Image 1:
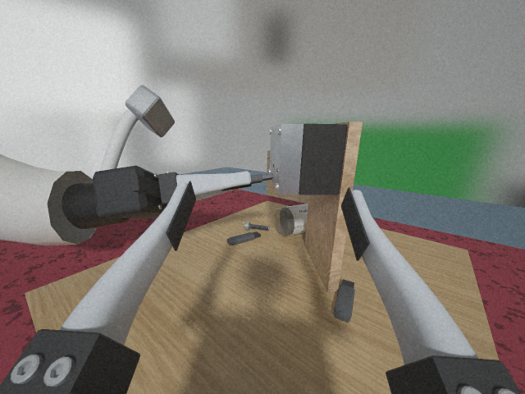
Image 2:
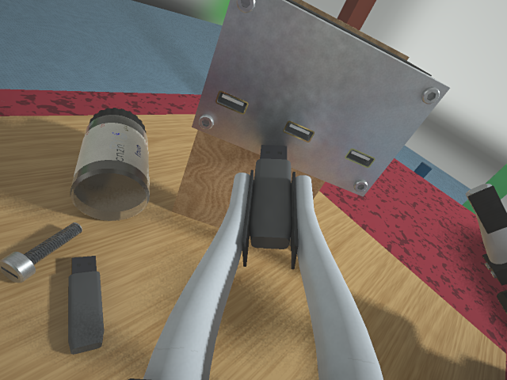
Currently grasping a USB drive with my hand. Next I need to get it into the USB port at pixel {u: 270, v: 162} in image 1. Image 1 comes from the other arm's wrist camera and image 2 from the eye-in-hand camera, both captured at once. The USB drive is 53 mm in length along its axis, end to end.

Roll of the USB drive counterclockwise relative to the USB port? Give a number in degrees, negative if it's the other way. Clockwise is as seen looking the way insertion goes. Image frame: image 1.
22

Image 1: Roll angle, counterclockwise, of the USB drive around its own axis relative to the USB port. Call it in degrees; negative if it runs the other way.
22

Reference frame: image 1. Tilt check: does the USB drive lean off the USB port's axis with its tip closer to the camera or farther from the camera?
Farther

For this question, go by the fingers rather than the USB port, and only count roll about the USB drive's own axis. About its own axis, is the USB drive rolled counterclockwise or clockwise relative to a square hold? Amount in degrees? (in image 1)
0 deg

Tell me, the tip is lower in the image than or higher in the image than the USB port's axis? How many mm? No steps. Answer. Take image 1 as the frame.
Lower, 16 mm

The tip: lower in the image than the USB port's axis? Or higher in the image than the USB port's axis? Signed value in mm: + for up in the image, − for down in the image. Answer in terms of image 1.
-16

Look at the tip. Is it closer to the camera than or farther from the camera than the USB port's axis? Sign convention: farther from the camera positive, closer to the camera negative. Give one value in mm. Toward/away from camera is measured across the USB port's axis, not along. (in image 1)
-23
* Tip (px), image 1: [272, 176]
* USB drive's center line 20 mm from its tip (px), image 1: [254, 179]
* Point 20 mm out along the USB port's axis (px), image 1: [254, 162]
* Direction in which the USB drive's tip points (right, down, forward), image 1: [0.98, -0.17, 0.07]
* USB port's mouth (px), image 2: [231, 102]
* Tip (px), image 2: [274, 149]
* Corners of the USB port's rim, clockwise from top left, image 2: [220, 91], [247, 103], [243, 113], [216, 102]
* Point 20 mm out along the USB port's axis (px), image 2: [224, 120]
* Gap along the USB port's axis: 0 mm
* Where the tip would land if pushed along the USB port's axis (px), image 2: [274, 148]
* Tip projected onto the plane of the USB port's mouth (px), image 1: [272, 176]

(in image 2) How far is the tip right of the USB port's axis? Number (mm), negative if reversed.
22
